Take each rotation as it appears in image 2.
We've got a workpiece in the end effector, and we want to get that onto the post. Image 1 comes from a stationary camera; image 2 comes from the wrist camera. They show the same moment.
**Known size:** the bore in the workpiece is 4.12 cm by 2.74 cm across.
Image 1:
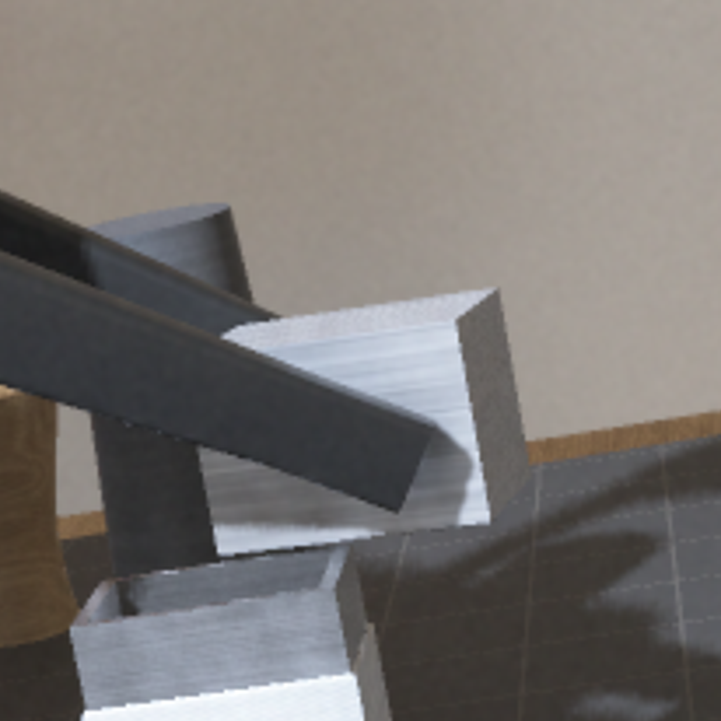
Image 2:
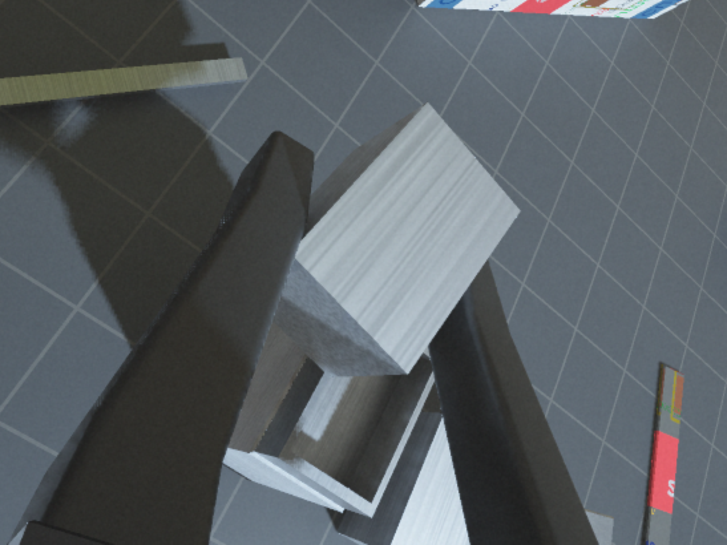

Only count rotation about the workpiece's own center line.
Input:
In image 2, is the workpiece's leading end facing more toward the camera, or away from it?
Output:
away
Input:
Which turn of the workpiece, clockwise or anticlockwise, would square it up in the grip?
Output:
anticlockwise
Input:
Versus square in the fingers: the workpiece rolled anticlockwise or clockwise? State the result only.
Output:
clockwise
